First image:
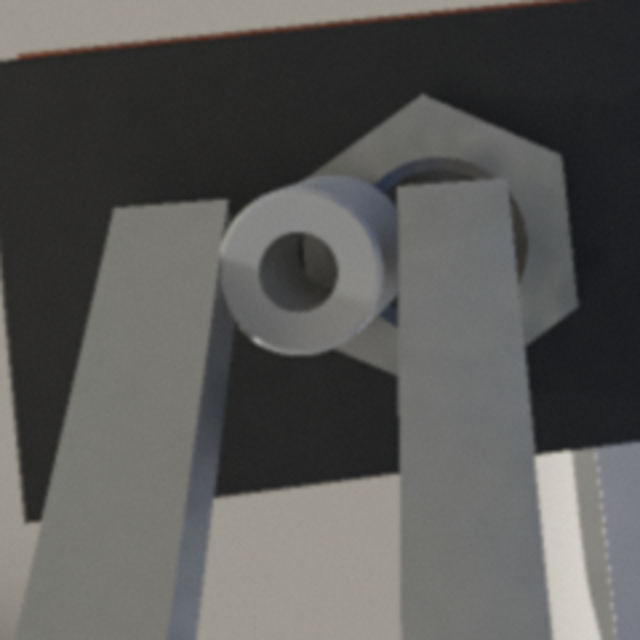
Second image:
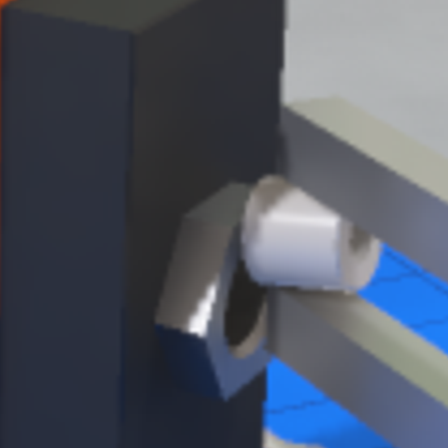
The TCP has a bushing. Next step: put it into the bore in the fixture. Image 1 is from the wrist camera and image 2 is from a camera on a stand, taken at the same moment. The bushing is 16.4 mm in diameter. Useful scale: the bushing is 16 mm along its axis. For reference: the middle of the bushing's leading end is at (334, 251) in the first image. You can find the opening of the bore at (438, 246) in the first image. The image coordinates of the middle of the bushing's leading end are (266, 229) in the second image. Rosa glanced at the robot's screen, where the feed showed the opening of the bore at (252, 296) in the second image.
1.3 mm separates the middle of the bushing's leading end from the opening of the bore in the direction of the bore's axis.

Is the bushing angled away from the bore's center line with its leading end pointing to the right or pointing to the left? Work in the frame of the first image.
right
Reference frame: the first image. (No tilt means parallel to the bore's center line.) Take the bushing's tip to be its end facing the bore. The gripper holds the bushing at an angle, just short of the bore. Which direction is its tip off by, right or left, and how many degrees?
Right, 8.1 degrees
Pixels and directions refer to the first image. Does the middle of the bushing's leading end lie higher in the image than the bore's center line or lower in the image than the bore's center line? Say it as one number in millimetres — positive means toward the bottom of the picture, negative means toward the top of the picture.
0.3
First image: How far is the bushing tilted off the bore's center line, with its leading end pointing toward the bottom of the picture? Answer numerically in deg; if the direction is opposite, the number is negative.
-1.3
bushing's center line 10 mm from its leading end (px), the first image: (312, 264)
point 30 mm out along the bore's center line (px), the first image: (433, 280)
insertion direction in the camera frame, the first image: [-0.10, 0.04, 0.99]
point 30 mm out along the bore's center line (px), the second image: (434, 339)
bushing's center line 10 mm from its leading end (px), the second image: (326, 234)
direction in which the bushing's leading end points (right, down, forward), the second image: [-0.88, -0.07, 0.48]
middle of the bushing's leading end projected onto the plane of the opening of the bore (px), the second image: (258, 228)
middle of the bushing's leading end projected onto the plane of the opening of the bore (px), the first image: (335, 250)
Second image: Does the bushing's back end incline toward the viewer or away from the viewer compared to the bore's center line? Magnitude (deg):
3.9° toward
